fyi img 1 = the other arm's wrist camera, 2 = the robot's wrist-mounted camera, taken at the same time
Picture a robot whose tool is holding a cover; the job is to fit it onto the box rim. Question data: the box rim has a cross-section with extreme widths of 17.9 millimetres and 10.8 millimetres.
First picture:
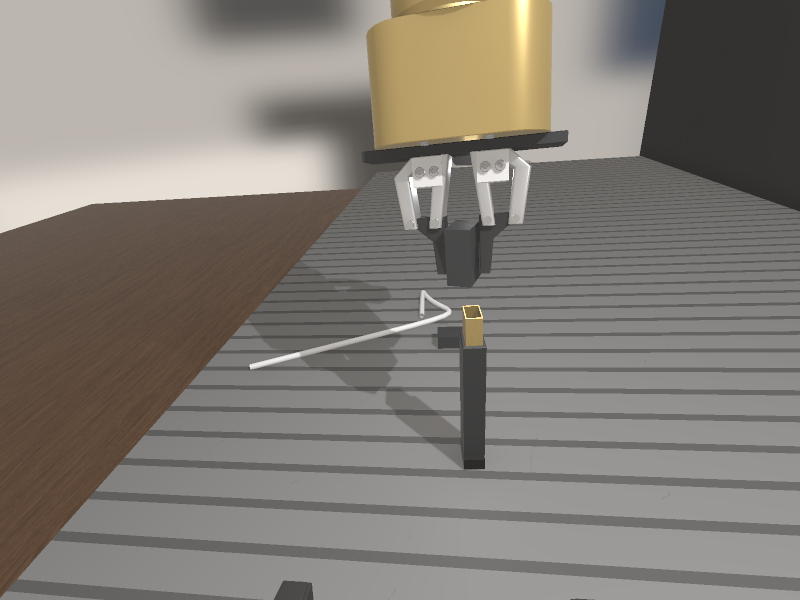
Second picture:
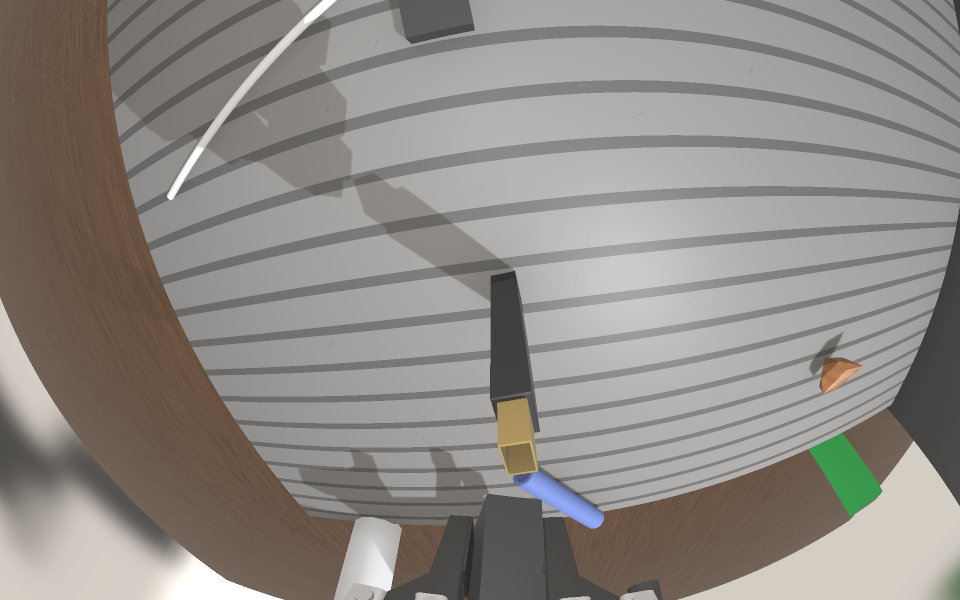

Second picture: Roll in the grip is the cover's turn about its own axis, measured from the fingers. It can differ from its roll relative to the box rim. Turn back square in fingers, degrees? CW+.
-12°

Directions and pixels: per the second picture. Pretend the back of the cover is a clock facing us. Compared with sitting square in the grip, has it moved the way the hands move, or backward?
It has moved the way the hands move, 12°.

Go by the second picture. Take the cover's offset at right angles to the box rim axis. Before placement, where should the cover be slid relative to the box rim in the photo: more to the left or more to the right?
It should be slid more to the right.

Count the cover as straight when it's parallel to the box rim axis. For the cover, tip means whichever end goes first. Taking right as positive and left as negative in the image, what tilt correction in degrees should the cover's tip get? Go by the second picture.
-2°

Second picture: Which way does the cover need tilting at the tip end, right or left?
Left

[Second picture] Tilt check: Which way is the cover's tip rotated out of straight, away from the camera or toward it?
The tip is rotated 2° away from the camera.

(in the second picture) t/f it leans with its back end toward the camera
true

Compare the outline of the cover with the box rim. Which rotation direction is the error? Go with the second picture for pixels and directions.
Clockwise

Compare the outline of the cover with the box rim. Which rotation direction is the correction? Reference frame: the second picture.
Counterclockwise

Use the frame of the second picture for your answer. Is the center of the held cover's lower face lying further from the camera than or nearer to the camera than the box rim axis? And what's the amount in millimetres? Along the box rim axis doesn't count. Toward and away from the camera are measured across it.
0.7 mm nearer

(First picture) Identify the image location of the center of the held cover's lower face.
(464, 280)

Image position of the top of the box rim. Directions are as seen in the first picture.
(472, 311)

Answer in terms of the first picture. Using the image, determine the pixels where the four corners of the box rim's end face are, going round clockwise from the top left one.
(462, 305), (478, 305), (483, 318), (465, 319)

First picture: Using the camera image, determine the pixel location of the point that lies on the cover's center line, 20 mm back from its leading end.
(463, 249)

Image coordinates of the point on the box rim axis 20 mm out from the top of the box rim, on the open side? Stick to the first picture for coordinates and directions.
(472, 283)

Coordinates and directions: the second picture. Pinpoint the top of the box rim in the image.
(518, 459)

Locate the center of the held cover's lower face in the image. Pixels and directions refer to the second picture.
(505, 515)

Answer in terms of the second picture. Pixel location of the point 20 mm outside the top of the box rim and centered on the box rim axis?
(521, 510)

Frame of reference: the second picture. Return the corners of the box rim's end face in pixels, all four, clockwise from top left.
(497, 445), (531, 440), (538, 471), (507, 475)

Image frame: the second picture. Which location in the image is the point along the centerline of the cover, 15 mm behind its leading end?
(504, 560)

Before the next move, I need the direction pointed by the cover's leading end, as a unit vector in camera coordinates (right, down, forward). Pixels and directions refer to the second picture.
[0.07, -0.42, 0.90]

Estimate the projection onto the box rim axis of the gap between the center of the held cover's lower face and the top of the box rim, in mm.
22.0

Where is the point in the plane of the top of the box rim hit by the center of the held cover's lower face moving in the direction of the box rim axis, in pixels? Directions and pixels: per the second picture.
(504, 458)

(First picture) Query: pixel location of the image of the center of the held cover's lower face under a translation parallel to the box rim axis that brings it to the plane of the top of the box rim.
(464, 311)
